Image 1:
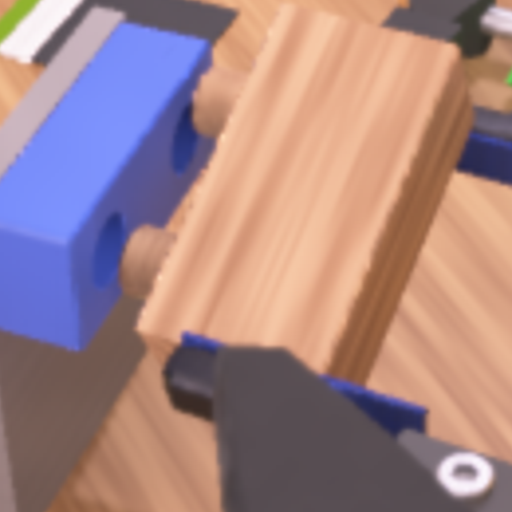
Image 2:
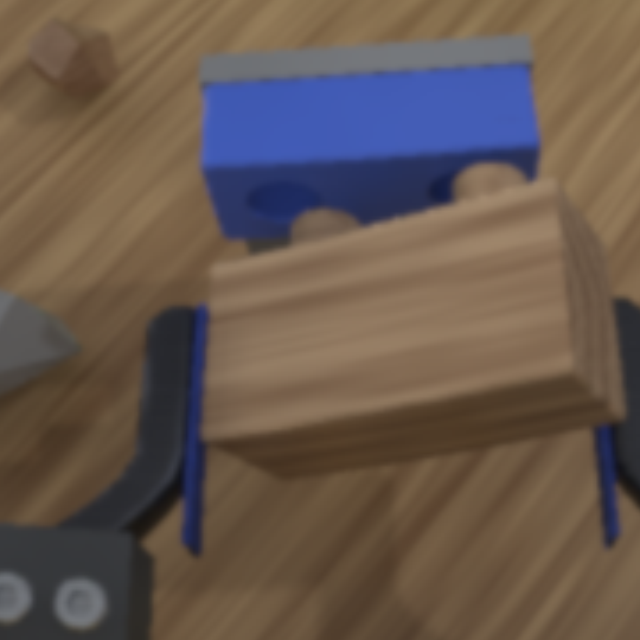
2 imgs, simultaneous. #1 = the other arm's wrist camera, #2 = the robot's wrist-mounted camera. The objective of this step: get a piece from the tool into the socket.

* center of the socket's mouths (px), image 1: [149, 192]
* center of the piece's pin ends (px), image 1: [169, 177]
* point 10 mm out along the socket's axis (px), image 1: [228, 212]
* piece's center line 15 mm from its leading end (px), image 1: [285, 211]
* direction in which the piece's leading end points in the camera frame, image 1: [-0.88, -0.27, 0.38]
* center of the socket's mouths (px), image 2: [374, 196]
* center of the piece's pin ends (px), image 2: [405, 202]
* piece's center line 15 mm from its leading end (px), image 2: [407, 316]
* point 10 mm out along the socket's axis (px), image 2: [378, 270]
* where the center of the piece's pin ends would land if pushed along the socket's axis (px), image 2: [405, 196]
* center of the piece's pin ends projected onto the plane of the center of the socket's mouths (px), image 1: [162, 175]
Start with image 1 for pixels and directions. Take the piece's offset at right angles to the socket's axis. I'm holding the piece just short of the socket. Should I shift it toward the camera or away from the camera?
I should shift it toward the camera.
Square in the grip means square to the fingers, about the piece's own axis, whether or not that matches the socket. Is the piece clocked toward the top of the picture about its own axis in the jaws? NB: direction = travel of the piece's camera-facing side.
no
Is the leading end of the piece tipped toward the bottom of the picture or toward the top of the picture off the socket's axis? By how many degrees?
2° up
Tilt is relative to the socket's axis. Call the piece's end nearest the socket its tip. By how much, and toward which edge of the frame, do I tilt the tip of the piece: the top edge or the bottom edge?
2° toward the bottom edge
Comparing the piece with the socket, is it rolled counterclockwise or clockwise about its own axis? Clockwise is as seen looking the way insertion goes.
counterclockwise
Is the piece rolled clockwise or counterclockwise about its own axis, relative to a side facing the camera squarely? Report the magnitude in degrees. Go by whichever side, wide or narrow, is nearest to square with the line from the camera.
21° clockwise
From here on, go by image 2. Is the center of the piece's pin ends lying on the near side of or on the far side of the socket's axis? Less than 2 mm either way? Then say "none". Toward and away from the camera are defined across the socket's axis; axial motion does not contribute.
none
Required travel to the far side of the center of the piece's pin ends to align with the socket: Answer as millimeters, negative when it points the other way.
-0.3
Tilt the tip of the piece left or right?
Left
